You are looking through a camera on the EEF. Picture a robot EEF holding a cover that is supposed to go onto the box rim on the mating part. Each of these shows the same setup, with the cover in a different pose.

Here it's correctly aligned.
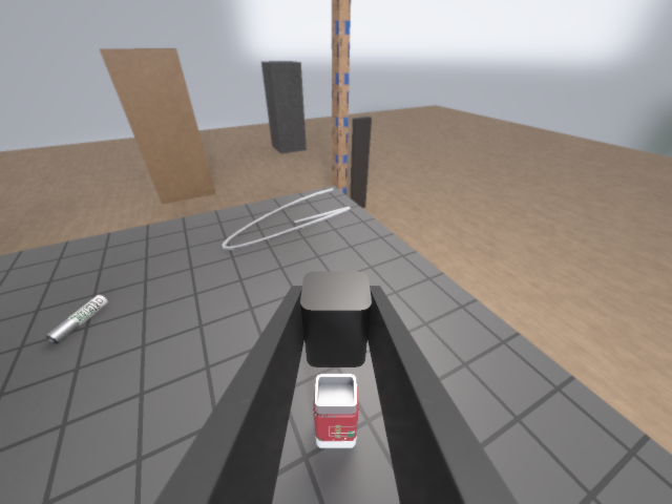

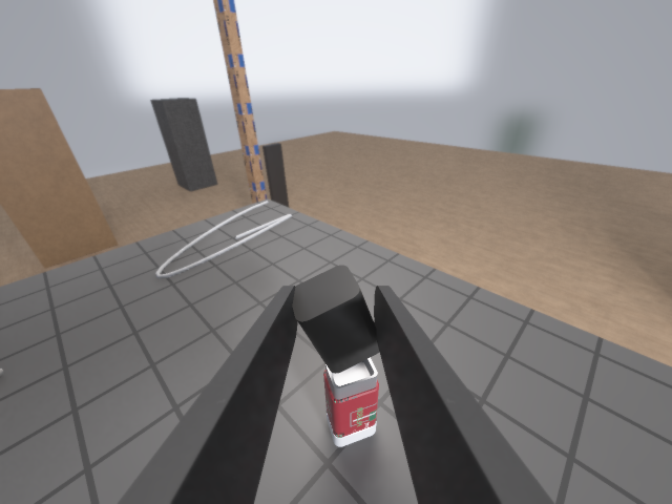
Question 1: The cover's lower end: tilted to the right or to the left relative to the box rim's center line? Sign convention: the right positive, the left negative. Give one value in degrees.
17
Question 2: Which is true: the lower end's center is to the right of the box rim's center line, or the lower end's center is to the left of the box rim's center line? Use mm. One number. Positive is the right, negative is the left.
0
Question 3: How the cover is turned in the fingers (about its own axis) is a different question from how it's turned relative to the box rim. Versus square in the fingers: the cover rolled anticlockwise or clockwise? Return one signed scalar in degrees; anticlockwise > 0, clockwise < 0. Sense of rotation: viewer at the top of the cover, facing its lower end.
18
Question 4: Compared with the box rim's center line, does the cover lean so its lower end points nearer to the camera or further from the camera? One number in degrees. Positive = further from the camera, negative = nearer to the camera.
6
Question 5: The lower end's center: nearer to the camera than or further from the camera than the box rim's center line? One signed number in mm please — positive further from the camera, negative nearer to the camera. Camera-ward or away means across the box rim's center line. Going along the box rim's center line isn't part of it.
0
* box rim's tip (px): [350, 367]
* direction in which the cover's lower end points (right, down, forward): [0.33, 0.76, 0.57]
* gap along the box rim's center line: 15 mm

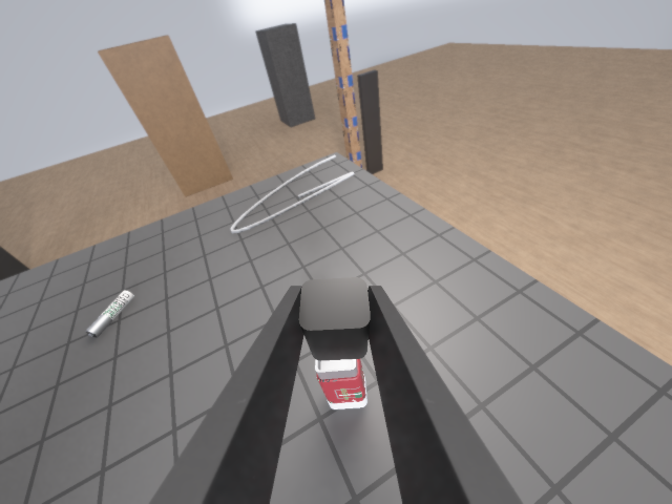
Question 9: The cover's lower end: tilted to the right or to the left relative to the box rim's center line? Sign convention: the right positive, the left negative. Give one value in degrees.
-3
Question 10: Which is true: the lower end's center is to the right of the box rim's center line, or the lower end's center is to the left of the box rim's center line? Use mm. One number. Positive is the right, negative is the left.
4
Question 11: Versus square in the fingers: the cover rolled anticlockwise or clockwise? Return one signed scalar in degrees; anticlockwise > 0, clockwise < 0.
2
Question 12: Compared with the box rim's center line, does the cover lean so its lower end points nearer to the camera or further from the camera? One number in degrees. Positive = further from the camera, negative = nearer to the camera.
11
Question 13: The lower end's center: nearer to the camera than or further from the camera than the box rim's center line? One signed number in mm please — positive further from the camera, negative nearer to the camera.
-5
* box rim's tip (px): [335, 355]
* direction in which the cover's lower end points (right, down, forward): [0.06, 0.60, 0.79]
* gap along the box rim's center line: 23 mm

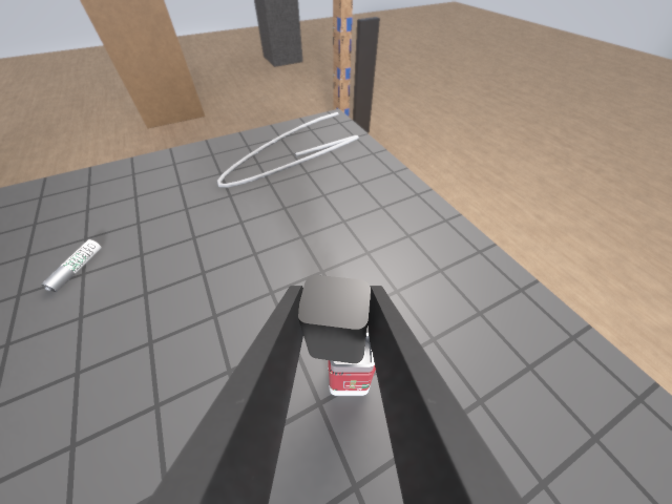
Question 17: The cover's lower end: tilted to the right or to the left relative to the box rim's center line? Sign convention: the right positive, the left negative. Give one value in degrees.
2
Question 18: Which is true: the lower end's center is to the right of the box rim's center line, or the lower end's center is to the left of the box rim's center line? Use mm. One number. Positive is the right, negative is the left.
-7
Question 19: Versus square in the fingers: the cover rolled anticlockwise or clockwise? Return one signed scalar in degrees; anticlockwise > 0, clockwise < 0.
-9
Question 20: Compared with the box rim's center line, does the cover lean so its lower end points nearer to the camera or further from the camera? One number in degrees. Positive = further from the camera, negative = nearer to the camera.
0
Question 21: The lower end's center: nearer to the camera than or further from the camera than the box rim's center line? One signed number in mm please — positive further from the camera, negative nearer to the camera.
-1
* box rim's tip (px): [352, 349]
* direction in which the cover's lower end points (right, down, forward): [0.04, 0.64, 0.77]
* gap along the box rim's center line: 12 mm

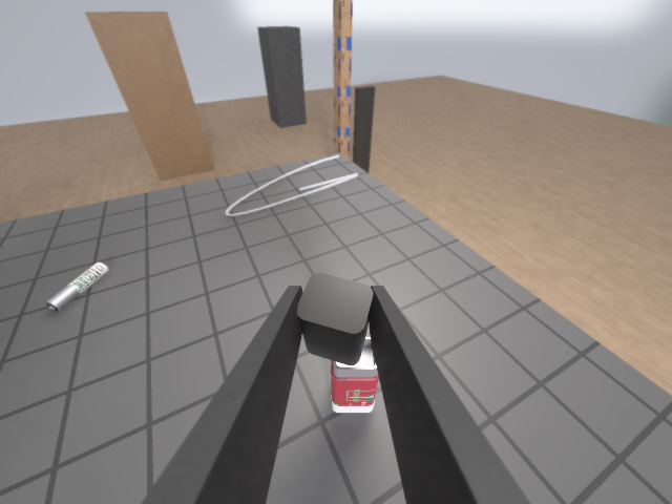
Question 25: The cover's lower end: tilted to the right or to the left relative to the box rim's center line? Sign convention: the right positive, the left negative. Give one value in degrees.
0
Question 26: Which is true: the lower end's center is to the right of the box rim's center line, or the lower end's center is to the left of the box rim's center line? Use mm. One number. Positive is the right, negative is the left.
-9
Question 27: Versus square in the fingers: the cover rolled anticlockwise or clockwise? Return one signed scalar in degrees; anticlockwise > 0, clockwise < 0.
-17
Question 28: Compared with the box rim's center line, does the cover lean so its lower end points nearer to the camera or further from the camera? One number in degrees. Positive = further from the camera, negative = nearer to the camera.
10
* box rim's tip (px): [355, 352]
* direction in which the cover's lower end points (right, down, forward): [0.02, 0.63, 0.78]
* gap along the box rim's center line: 12 mm

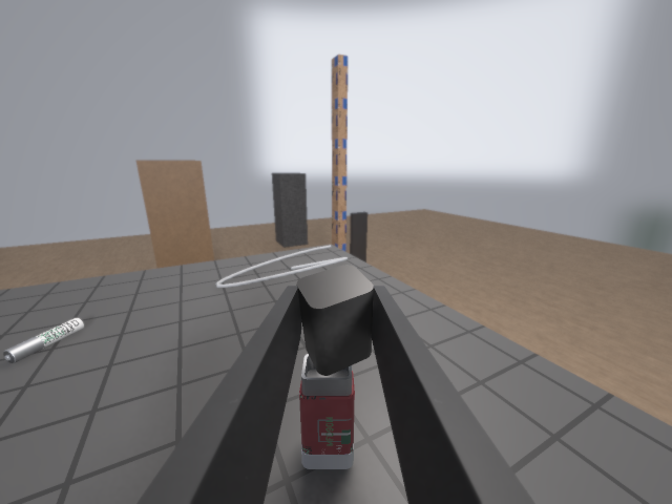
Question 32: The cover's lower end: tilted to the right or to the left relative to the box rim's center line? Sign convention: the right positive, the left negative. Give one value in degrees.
3
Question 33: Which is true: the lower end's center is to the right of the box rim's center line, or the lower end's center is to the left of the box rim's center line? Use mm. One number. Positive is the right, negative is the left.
5
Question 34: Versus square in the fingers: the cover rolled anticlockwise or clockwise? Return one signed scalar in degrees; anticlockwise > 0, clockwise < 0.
26
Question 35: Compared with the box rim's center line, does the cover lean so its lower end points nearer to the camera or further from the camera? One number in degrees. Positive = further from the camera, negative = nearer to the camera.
13
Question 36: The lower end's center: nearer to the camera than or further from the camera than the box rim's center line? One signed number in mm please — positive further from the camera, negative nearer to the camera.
1
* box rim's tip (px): [327, 365]
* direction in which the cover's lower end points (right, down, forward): [0.04, 0.86, 0.50]
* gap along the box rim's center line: 8 mm

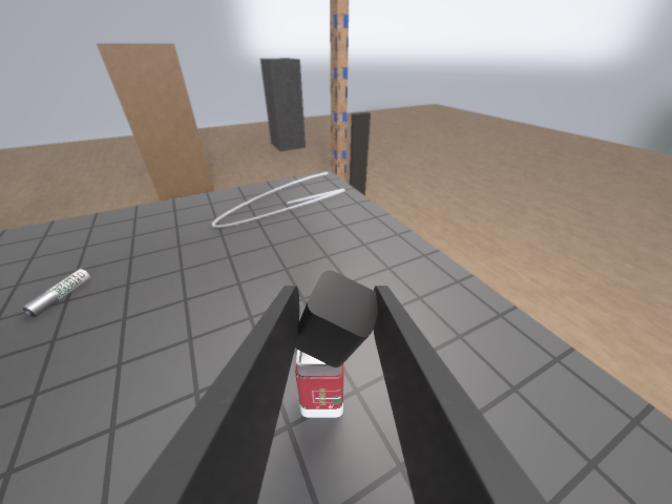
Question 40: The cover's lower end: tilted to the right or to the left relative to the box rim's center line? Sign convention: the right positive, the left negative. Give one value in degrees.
-14
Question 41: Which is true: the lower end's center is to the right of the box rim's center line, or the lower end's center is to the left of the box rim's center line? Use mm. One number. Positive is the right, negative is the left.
2
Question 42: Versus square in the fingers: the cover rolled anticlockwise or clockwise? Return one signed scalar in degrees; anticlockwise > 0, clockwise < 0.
-21
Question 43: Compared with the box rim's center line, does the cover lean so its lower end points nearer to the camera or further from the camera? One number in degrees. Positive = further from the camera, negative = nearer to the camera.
16
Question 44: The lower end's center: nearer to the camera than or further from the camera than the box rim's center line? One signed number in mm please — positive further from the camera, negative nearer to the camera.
-2
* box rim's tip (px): [319, 350]
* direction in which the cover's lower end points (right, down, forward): [-0.27, 0.61, 0.75]
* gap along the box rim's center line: 11 mm

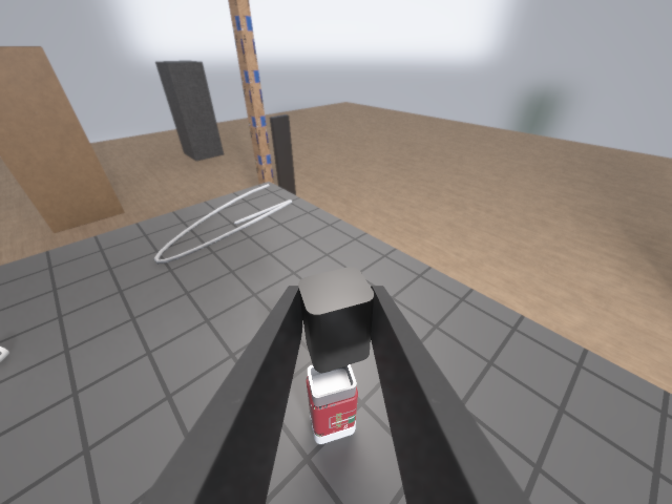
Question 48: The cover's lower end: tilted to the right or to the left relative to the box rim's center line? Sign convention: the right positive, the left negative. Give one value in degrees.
1
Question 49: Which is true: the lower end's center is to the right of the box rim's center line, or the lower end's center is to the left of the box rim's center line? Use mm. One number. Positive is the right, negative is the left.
3
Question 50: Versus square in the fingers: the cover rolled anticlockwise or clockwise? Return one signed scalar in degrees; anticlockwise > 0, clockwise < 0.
19
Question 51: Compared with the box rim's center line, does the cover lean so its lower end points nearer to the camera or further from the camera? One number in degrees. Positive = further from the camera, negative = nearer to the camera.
-1
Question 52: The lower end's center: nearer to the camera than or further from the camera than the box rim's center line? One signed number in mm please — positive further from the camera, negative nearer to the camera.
1
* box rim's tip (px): [331, 376]
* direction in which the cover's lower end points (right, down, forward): [0.02, 0.81, 0.58]
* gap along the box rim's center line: 22 mm
